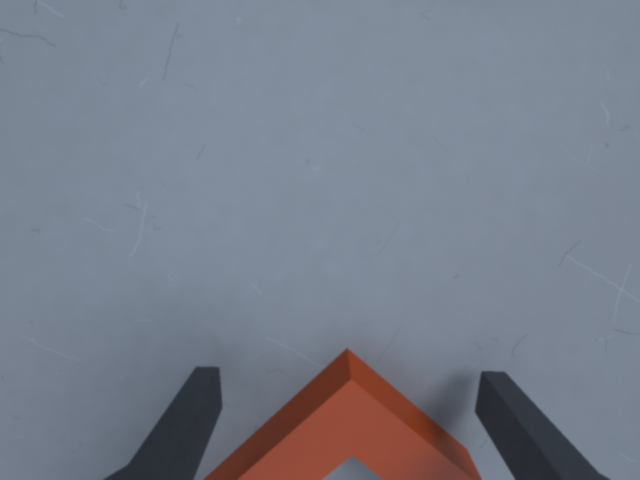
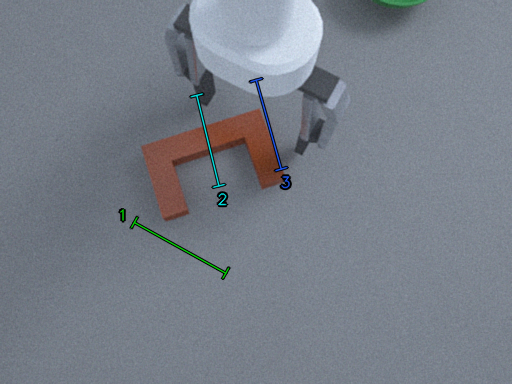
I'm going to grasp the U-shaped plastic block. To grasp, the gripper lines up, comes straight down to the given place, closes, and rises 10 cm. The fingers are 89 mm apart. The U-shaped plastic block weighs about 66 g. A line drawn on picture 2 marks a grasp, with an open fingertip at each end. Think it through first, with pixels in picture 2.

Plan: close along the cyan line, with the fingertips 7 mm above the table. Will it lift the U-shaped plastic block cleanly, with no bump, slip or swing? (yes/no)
Open fingertips: (196, 95) and (218, 185)
Way in: clear.
The fingers overlap it by 10 mm from their tips.
Width at the pads: 22 mm
Once gripped, the pads press on it head-on.
Weight: about 66 g
Center of mass: (210, 156), 16 mm horizontally from the middle of where it's gripped
The pads can hold that.
Answer: yes
